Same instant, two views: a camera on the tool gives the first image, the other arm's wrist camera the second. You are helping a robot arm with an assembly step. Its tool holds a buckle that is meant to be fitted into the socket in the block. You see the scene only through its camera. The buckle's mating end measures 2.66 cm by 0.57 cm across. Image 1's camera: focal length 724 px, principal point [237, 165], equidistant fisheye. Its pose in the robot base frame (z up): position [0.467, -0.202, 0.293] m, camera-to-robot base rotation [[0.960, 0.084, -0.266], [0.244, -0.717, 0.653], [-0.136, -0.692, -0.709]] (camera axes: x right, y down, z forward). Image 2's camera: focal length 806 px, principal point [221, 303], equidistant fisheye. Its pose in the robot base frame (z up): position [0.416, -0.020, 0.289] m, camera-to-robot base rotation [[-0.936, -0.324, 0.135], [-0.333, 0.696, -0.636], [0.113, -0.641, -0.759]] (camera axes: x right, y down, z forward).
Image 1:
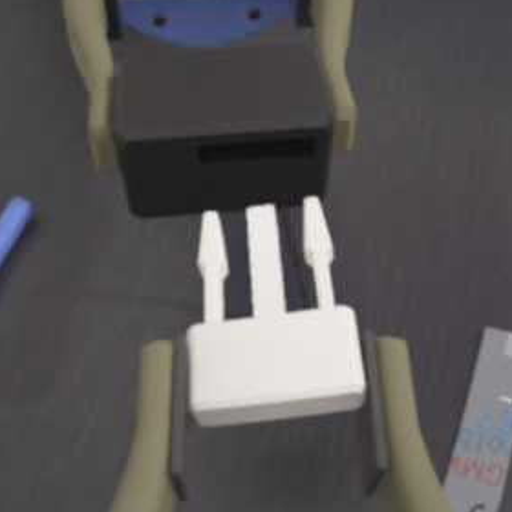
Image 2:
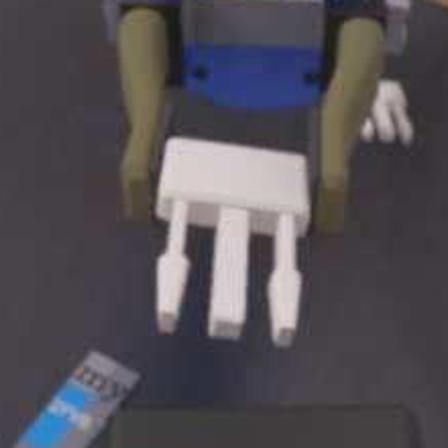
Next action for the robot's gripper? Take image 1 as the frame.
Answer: Tilt the buckle's tail end 3° right and 3° to the far side, pivoting on its tip. Twist it 8° clockwise, as seen from its tail end. Move the buckle 1.1 mm right and 1.6 mm to the far side. Then guide it straight in.

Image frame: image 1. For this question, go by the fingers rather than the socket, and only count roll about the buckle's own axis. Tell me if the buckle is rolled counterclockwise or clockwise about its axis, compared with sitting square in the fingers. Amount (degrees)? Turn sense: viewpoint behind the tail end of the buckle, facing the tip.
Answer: 9° counterclockwise
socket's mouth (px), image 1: [257, 151]
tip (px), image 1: [261, 214]
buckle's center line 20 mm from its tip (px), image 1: [268, 290]
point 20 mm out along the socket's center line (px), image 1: [267, 217]
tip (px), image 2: [226, 329]
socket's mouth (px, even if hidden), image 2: [218, 429]
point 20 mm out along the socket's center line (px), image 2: [219, 334]
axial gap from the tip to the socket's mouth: 20.1 mm
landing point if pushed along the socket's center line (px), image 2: [226, 424]
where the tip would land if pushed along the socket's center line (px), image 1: [251, 147]

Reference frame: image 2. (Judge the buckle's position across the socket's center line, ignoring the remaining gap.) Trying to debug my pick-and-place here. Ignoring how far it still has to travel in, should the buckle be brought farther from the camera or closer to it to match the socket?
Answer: Farther

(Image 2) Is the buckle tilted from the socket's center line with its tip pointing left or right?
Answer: left

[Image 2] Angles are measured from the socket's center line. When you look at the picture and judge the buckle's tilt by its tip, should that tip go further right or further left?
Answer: The tip should go further right.
